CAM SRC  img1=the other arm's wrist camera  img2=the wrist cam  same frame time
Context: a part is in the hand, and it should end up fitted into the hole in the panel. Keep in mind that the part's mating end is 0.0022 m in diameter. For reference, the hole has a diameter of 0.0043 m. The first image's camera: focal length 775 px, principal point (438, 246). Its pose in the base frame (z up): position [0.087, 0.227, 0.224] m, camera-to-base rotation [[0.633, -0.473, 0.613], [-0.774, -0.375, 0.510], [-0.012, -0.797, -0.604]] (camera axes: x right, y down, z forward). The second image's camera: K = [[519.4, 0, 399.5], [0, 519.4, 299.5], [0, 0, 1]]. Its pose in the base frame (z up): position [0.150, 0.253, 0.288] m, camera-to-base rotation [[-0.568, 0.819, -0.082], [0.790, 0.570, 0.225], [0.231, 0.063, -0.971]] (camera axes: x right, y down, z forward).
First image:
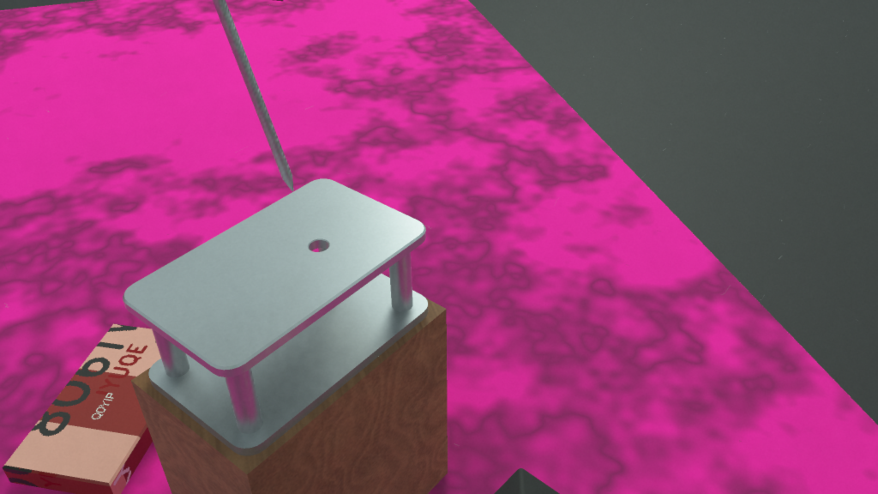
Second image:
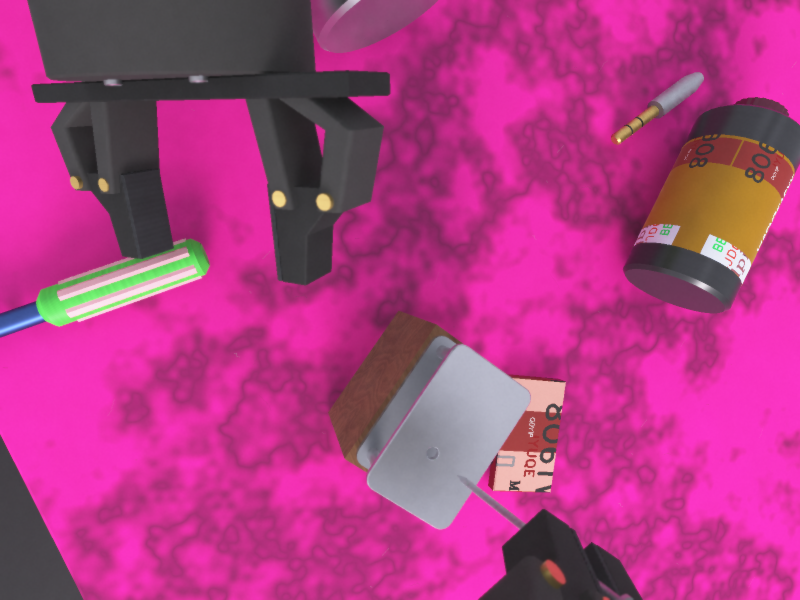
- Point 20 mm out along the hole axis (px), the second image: (452, 477)
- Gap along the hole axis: 11 mm
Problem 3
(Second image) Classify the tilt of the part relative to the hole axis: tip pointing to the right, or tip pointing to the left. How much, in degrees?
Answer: Left, 13°
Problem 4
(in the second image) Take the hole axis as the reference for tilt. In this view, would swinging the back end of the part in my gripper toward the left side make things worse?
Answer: No
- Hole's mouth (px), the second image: (432, 453)
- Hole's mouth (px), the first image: (318, 245)
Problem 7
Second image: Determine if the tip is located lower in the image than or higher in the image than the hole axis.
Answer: Lower
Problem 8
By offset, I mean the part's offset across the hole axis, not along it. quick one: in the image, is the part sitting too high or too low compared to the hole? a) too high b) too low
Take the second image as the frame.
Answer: b
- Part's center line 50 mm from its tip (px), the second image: (576, 569)
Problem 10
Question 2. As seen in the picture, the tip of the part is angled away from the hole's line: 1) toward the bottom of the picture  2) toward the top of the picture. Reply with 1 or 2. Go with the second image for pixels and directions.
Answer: 2
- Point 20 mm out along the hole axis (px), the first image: (308, 164)
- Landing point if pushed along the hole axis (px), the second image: (446, 462)
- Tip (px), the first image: (292, 191)
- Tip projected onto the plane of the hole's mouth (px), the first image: (299, 235)
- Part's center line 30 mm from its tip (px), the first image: (239, 52)
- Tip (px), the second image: (457, 475)
